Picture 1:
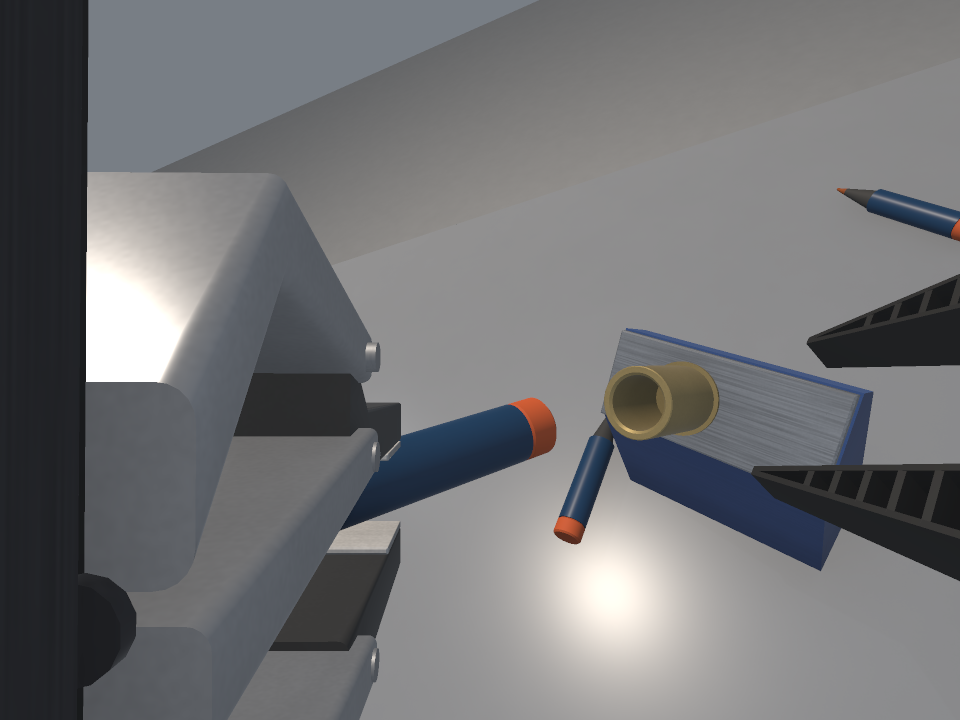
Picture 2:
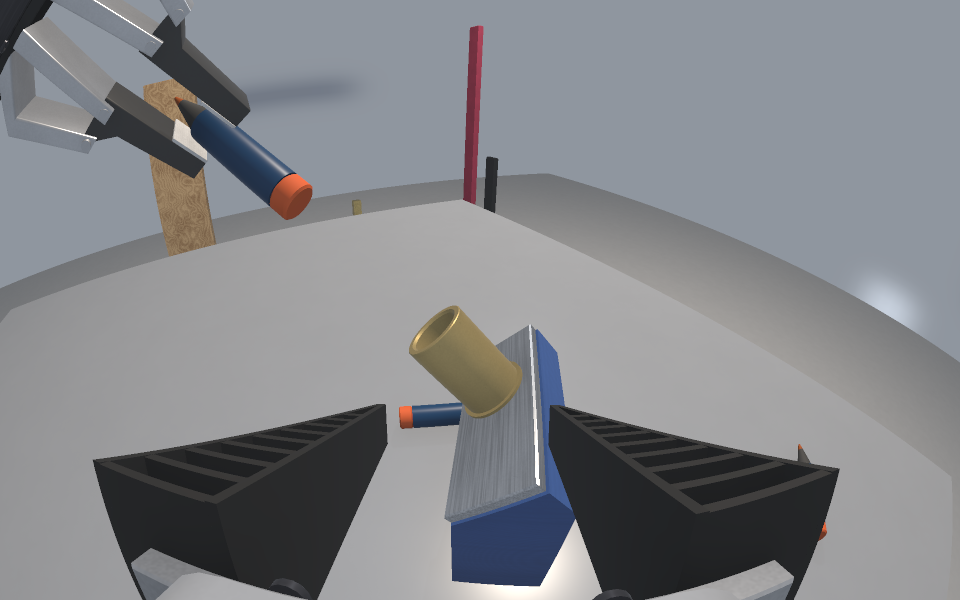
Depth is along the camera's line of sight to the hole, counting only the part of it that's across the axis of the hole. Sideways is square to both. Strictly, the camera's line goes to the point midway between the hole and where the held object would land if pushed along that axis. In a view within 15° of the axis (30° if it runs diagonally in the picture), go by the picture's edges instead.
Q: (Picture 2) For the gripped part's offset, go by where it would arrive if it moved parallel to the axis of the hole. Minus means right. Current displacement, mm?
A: 5 mm

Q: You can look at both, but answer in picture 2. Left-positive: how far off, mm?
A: 5 mm

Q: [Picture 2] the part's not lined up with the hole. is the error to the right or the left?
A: to the left

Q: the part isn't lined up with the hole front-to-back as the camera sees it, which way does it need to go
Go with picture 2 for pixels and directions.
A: back, away from the camera

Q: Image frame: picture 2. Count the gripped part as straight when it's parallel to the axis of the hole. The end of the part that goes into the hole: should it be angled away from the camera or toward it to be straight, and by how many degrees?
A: Away from the camera, 15°

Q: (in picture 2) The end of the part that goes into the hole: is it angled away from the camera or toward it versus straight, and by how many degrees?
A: Toward the camera, 15°

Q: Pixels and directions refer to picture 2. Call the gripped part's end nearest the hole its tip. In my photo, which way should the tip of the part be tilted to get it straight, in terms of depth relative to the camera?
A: Away from the camera

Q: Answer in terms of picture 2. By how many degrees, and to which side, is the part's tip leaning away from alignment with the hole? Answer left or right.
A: 8 degrees, right

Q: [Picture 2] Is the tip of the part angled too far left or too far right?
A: Too far right

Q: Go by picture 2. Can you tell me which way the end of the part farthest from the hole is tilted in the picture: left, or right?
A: Left
